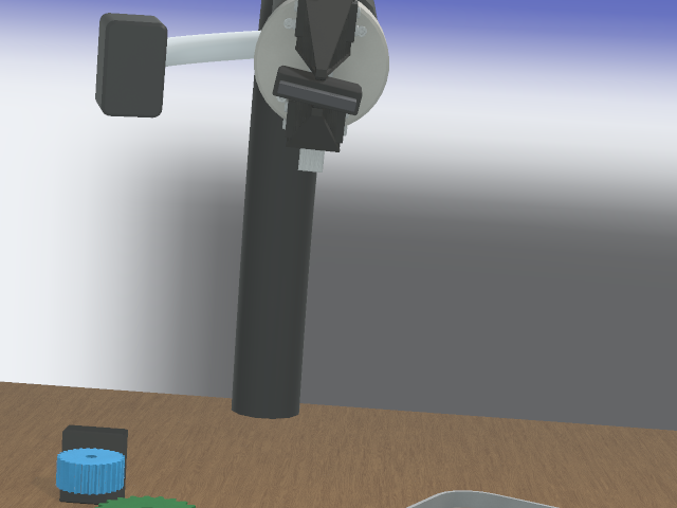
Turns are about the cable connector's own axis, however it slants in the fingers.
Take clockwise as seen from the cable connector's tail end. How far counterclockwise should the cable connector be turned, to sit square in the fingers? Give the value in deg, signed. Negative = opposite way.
-8
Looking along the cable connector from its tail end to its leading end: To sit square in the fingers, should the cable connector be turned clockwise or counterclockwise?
clockwise
